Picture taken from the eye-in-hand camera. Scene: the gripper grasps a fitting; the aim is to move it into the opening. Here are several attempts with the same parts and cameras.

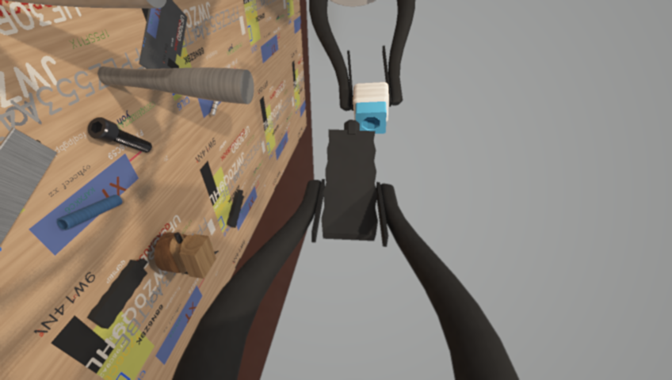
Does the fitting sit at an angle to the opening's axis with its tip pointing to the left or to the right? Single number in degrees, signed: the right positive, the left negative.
-1

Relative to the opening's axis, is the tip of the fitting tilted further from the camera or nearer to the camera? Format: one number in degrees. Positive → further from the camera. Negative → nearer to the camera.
0

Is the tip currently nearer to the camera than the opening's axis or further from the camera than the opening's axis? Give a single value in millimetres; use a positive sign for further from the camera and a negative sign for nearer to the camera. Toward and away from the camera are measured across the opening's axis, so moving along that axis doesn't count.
-2
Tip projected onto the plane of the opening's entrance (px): (352, 121)

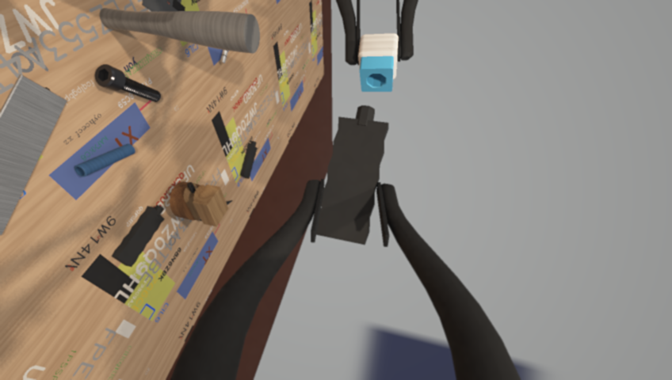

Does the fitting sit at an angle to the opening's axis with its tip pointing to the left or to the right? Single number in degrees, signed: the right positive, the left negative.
5

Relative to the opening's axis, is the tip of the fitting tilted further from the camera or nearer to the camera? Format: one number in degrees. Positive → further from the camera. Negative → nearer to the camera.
-13

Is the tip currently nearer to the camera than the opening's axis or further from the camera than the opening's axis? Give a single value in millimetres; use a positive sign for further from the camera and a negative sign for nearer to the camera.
0
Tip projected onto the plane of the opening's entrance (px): (369, 80)

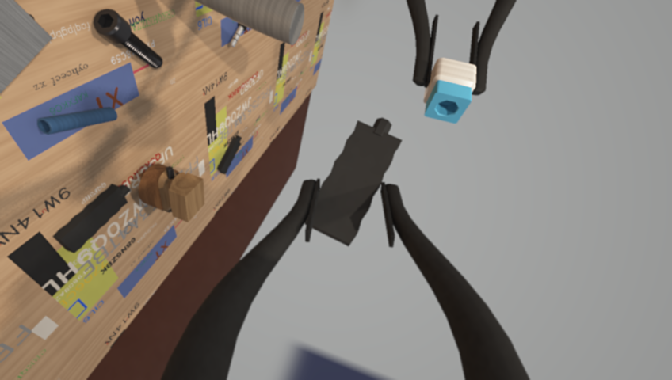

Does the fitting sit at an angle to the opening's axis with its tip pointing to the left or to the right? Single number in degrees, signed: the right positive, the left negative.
13

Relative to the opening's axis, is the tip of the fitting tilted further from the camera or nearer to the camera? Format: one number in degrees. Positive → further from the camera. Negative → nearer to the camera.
-4

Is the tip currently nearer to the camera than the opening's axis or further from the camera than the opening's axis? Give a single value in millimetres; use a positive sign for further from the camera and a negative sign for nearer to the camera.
10
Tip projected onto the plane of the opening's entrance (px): (385, 116)

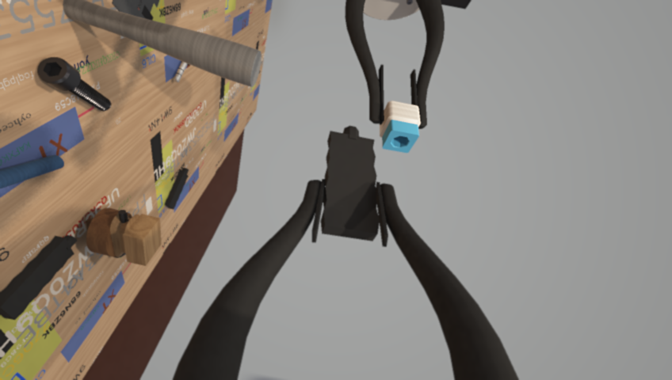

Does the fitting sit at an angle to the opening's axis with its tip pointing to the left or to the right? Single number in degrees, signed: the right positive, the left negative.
-2

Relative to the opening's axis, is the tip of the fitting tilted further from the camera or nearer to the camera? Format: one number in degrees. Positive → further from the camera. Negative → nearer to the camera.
7

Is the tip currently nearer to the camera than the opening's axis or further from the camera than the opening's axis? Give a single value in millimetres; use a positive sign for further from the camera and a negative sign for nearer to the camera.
-12
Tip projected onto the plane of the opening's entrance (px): (350, 130)

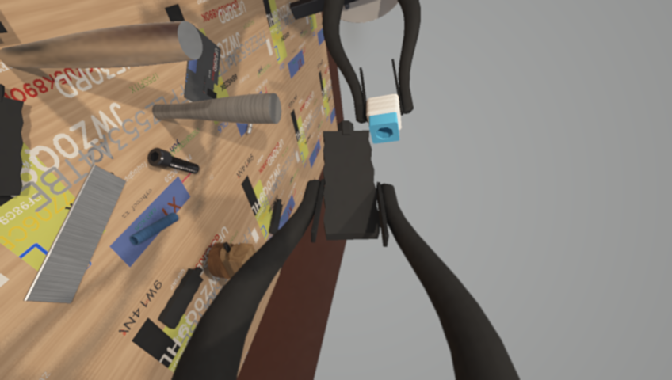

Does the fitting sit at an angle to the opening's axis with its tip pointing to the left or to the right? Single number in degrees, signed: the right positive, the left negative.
-5

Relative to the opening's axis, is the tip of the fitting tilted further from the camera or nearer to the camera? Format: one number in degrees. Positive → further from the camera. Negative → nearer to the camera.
1

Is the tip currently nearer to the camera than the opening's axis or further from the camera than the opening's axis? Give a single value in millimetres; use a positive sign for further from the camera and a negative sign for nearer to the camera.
-17
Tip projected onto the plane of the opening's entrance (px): (346, 114)

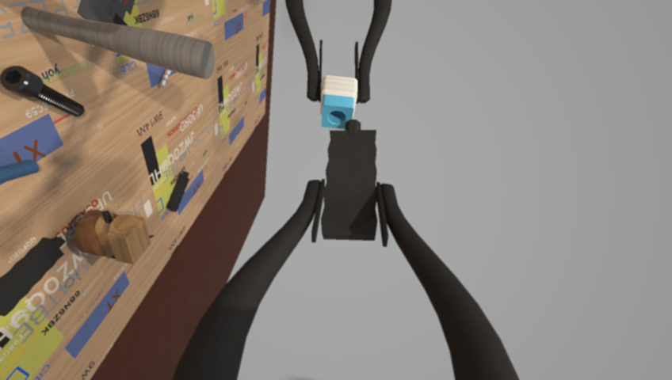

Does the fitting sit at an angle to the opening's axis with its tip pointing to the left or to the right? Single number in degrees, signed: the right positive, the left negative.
0

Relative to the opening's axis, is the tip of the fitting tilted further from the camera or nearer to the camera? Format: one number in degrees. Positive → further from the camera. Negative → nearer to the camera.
0

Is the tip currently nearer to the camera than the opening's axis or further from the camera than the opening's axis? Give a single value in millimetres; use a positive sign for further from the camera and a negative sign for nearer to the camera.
2
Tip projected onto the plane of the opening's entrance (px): (353, 121)

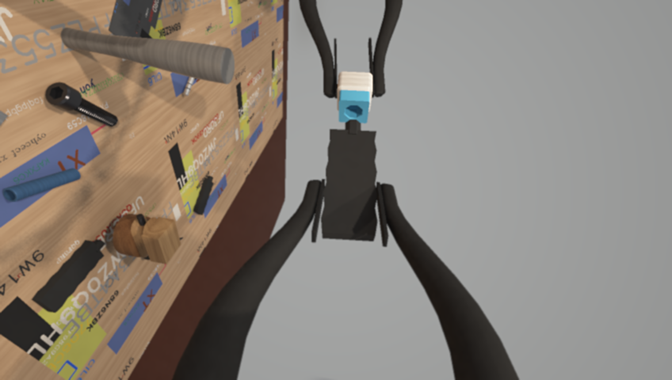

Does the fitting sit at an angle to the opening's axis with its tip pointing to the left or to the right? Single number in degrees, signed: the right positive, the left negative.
0

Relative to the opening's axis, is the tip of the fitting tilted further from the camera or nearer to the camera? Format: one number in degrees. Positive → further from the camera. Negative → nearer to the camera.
0

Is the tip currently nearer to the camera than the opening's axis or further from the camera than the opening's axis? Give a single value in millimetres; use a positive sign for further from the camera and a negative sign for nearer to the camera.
0
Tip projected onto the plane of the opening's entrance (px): (353, 112)

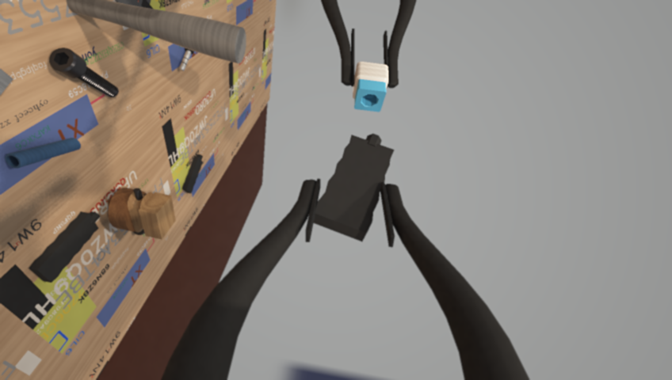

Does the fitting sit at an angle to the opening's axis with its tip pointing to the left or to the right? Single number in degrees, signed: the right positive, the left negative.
13

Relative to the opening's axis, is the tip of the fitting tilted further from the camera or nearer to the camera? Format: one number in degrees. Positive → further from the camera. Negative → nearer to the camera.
17

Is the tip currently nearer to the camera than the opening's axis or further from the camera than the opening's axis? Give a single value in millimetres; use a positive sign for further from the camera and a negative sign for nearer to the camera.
3
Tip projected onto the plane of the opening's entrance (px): (374, 104)
